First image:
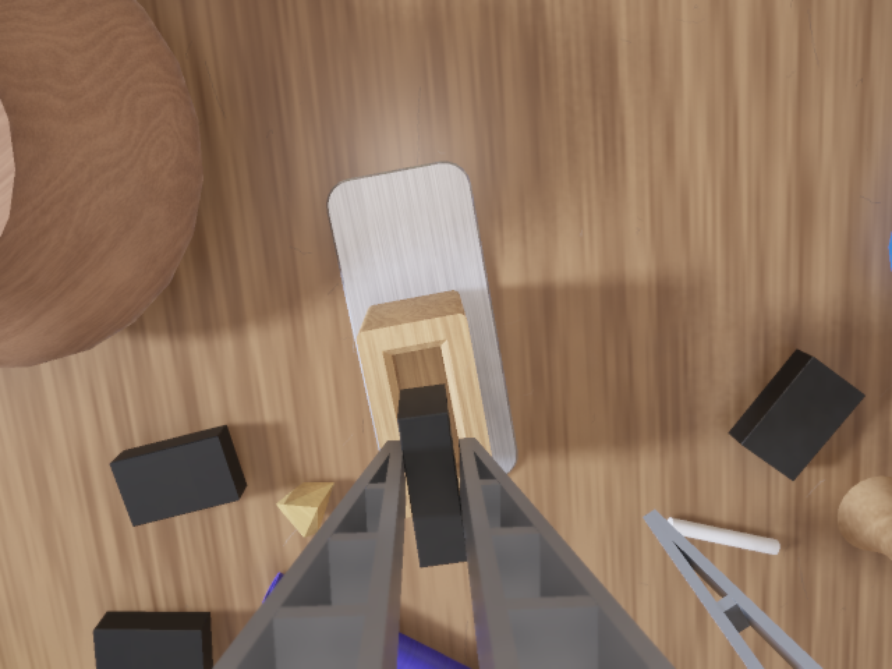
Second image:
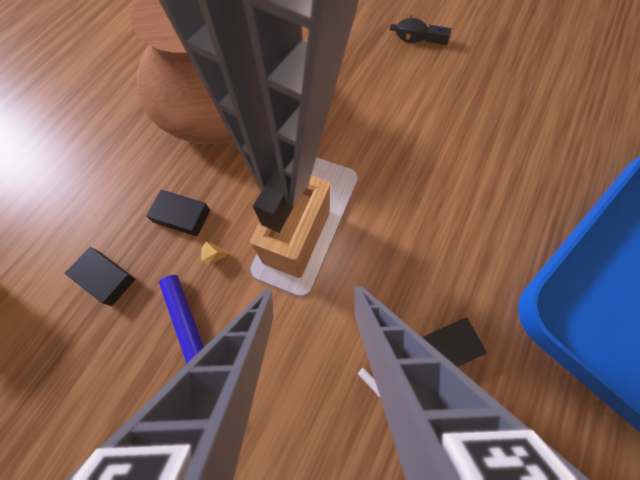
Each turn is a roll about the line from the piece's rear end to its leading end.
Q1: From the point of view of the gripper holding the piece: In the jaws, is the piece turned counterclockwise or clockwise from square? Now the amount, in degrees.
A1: 6.2° counterclockwise
